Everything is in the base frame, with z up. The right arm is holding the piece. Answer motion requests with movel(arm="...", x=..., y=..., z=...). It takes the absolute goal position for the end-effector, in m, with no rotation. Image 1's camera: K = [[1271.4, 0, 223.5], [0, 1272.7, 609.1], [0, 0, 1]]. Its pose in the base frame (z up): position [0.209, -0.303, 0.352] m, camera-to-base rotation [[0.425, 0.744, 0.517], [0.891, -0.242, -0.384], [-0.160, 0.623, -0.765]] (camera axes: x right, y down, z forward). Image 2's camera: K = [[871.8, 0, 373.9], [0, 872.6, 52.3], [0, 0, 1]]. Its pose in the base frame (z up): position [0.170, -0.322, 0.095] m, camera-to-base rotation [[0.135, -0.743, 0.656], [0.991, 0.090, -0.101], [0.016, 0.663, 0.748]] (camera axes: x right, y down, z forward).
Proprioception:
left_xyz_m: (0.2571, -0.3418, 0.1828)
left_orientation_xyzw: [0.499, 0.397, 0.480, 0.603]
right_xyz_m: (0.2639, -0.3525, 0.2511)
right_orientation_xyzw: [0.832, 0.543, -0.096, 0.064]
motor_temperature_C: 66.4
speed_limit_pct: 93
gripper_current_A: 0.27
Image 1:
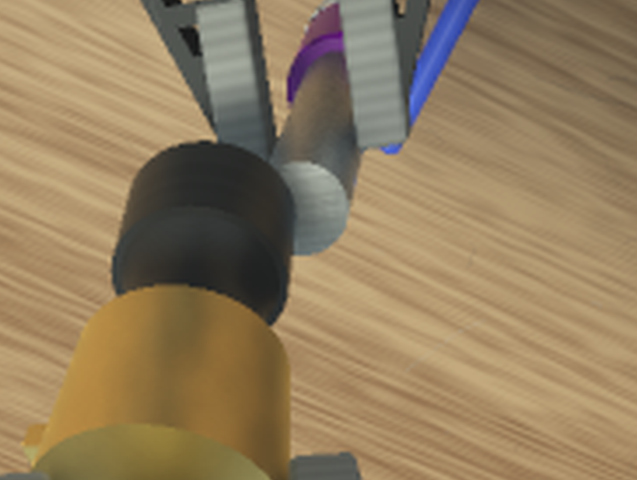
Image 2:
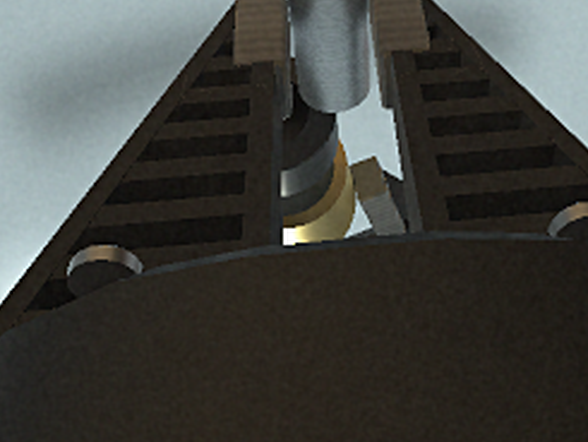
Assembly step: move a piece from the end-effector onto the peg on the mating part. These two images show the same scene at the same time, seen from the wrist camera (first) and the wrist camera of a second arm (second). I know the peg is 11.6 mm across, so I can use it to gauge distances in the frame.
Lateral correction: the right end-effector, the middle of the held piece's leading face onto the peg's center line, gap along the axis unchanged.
movel(arm="right", x=0.2682, y=-0.3430, z=0.2511)
